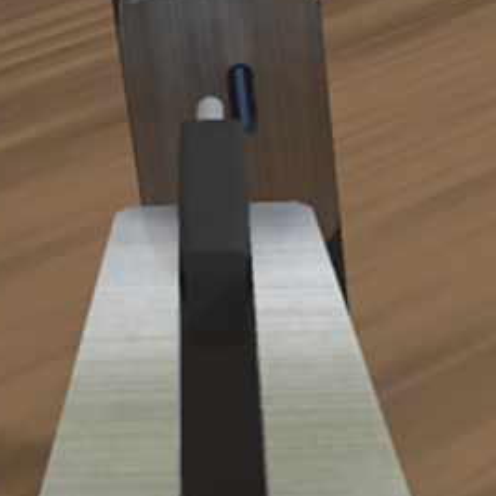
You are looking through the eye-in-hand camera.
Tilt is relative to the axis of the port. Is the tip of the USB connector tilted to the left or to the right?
The tip is tilted to the right.

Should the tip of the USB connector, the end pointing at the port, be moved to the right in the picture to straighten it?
No

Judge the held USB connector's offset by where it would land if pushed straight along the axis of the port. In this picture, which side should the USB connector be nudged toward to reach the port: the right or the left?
It should be nudged toward the right.

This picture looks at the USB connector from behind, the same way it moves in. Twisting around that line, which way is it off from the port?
Clockwise.

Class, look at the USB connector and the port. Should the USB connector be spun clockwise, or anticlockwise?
anticlockwise
